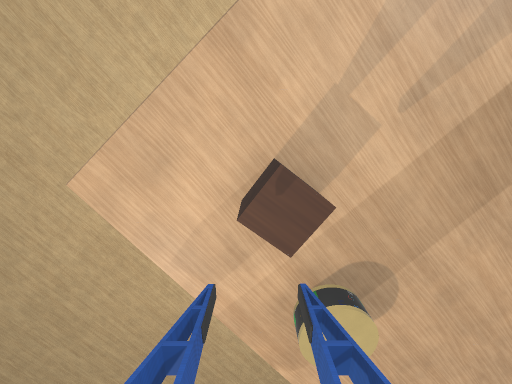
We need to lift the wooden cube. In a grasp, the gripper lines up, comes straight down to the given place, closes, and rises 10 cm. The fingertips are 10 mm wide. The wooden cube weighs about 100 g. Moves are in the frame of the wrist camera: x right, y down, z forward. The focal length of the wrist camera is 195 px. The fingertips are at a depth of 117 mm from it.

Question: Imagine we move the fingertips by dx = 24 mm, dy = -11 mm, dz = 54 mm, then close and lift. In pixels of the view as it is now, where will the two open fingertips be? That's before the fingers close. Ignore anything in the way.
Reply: (256, 246) and (311, 246)

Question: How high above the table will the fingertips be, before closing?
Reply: 43 mm

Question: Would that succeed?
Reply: No.

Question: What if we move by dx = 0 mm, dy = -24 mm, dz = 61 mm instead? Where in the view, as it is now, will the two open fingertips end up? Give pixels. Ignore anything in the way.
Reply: (229, 230) and (283, 229)
